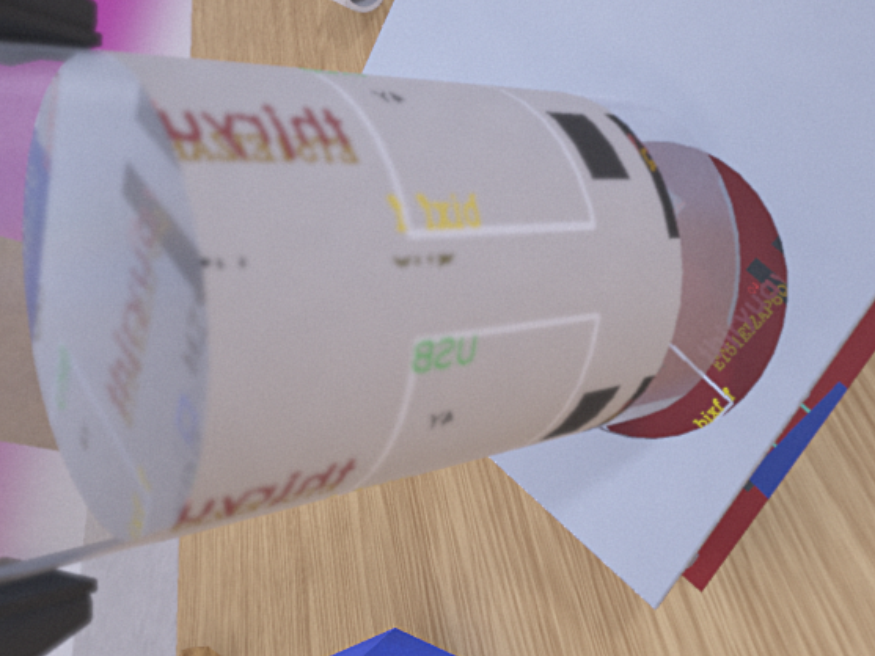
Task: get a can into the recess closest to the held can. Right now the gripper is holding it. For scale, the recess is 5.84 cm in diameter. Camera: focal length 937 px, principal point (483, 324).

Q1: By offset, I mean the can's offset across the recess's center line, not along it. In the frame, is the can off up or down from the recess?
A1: up
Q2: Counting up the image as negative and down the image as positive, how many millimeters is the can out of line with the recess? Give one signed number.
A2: -5.2 mm
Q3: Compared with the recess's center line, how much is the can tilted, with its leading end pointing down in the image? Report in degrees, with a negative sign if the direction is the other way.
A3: -7
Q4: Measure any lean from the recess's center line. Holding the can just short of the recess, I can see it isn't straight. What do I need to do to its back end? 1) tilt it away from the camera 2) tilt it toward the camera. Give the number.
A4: 2
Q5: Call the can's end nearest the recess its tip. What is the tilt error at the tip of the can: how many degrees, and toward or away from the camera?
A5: 13° toward the camera
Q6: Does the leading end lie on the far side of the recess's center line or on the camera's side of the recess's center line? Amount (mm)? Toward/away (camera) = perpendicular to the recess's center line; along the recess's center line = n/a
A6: Camera's side, 2.4 mm
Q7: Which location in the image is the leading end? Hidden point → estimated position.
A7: (609, 260)
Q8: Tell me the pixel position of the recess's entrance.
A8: (638, 290)
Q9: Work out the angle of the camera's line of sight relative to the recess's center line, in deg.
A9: 26°
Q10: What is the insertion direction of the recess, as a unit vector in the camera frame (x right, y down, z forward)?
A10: [0.58, -0.01, 0.81]
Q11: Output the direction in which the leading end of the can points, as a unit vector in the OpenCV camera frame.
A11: [0.75, -0.10, 0.66]
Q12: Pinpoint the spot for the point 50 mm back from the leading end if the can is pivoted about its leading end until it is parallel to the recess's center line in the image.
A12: (434, 241)
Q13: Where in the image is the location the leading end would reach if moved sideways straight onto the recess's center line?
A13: (594, 288)
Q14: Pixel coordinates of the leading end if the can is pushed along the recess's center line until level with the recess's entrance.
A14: (652, 264)
